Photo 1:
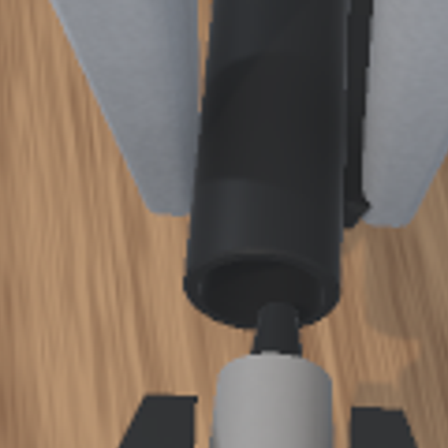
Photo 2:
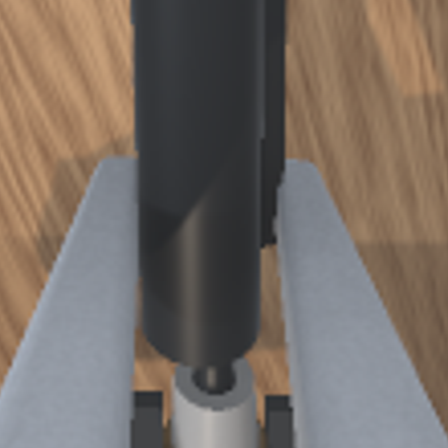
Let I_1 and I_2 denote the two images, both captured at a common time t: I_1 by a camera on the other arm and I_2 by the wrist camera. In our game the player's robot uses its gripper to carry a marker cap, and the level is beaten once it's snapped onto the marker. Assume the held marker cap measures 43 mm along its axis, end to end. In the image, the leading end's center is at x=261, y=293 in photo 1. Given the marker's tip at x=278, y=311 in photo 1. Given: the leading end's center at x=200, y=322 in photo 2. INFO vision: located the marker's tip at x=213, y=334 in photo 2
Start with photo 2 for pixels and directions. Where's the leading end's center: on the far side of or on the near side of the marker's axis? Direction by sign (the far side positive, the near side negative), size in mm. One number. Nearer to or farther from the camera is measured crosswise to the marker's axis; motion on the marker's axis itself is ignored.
0.0
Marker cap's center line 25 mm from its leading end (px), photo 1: x=278, y=36
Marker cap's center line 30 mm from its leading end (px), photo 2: x=197, y=71
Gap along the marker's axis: 1.5 mm
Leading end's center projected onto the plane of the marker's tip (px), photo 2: x=200, y=334
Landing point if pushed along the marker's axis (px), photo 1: x=260, y=311
